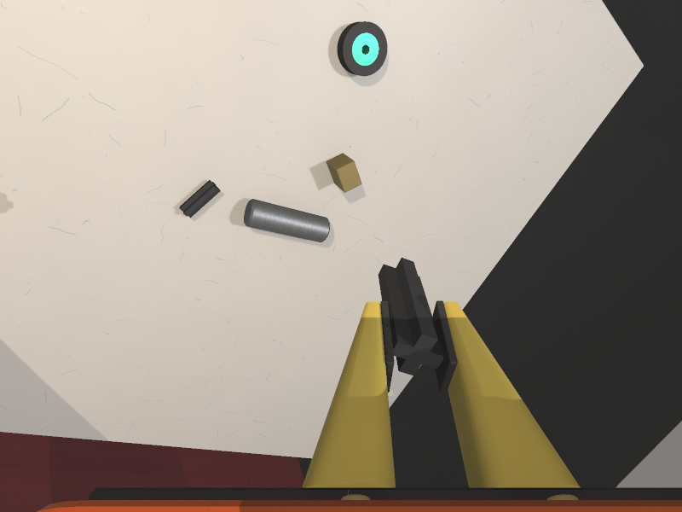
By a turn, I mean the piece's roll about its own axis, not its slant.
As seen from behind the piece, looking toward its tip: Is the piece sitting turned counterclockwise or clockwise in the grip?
clockwise

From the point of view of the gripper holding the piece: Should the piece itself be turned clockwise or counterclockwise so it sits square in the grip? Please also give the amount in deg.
counterclockwise, 21°

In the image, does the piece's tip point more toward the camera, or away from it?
away

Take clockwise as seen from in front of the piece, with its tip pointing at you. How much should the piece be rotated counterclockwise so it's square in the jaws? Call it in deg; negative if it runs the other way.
-21
